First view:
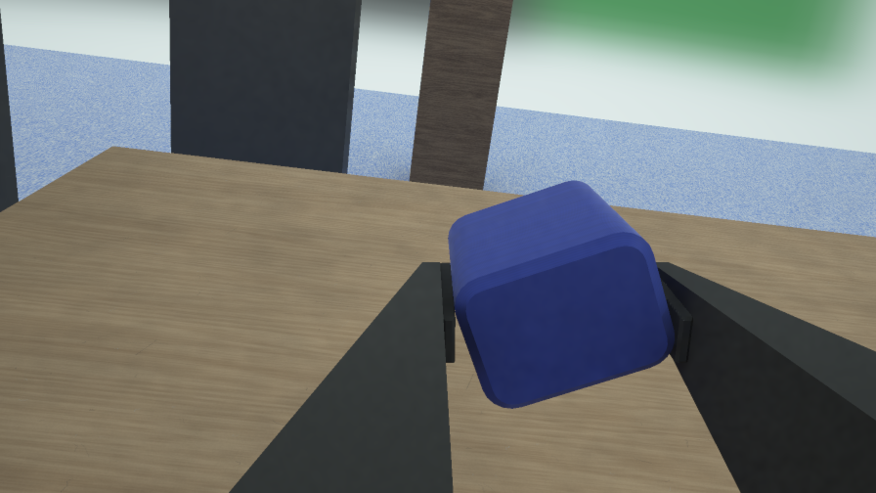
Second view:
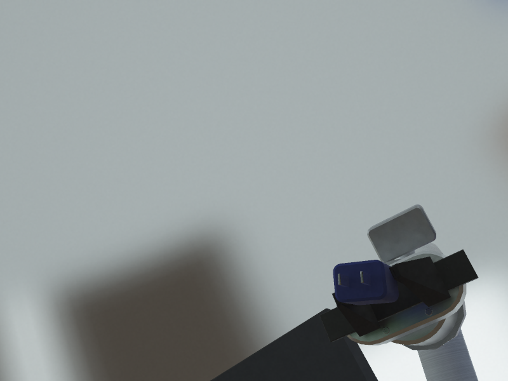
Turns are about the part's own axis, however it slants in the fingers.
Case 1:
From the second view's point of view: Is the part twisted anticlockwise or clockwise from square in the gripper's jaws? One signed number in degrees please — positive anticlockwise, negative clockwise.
-19
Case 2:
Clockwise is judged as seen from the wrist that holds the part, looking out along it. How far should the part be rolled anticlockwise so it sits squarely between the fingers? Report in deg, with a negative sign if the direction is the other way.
-19
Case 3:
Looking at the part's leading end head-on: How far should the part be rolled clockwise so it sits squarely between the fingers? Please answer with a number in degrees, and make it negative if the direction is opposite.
-19
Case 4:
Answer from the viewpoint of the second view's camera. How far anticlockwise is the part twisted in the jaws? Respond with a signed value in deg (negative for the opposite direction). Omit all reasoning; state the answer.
-19
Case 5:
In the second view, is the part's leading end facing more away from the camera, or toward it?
toward
